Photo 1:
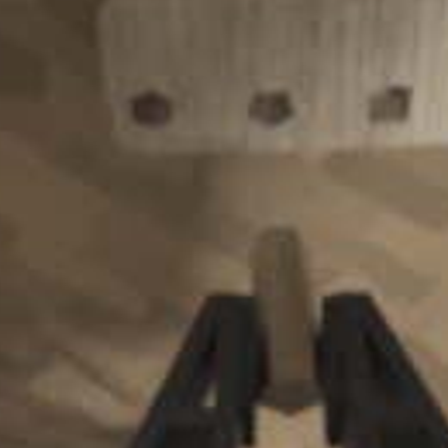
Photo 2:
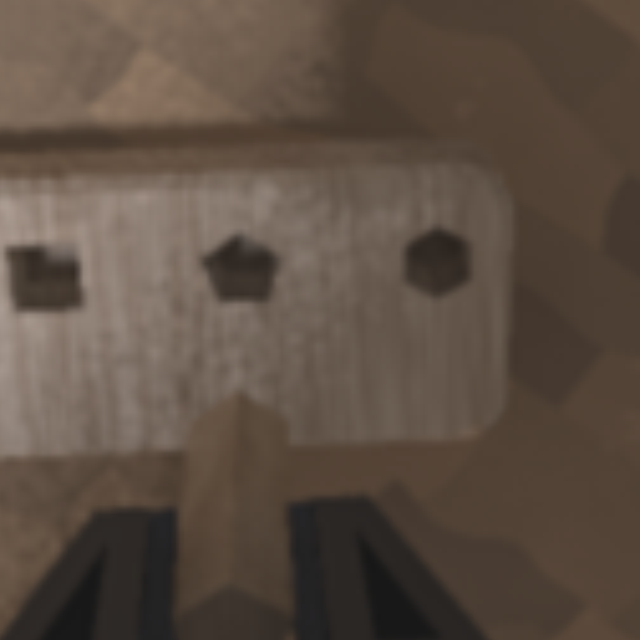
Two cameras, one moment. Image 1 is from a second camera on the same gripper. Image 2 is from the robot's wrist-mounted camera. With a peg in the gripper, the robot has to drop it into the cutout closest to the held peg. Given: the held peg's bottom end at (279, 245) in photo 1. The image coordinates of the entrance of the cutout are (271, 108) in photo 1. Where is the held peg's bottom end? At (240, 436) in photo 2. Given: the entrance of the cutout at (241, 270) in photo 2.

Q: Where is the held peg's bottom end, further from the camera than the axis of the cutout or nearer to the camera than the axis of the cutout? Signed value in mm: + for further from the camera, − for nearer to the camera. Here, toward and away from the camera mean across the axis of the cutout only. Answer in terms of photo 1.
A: -0.5
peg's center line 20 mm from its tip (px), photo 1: (286, 333)
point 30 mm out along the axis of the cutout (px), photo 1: (279, 200)
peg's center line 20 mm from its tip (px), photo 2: (236, 548)
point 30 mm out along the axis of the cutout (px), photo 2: (236, 376)
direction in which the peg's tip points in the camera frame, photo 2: [-0.03, -0.41, 0.91]
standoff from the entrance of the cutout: 42.4 mm
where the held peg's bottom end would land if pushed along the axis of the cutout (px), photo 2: (247, 273)
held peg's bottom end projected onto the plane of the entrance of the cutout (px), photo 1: (267, 106)
